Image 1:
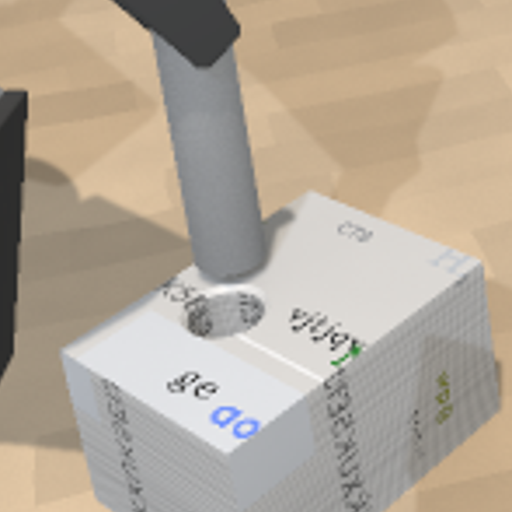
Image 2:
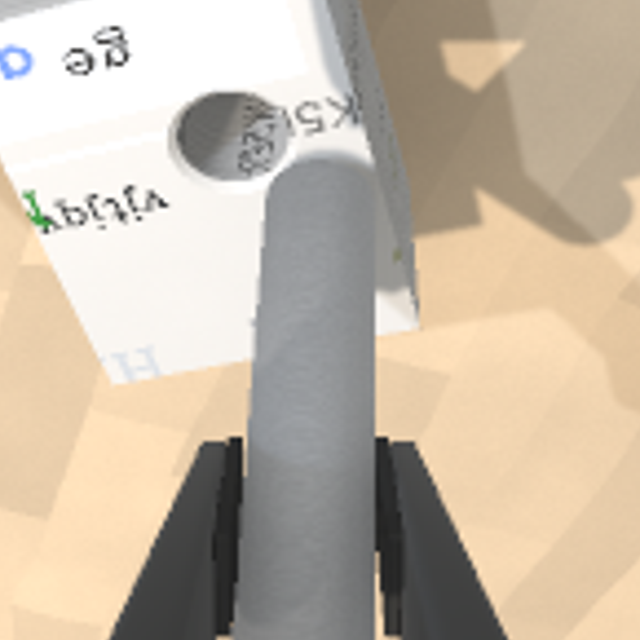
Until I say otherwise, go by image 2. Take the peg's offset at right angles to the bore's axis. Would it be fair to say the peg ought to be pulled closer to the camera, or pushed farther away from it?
pulled

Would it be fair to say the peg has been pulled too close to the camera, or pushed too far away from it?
pushed

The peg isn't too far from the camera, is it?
Yes, it is.

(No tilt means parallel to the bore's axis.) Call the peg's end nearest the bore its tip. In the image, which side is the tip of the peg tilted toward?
Right

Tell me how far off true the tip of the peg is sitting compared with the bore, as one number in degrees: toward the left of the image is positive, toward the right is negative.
-2°

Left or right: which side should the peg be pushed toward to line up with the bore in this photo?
left

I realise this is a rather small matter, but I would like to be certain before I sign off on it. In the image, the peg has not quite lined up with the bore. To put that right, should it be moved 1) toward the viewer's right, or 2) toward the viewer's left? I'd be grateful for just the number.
2

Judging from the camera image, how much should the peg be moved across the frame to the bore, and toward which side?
10 mm toward the left
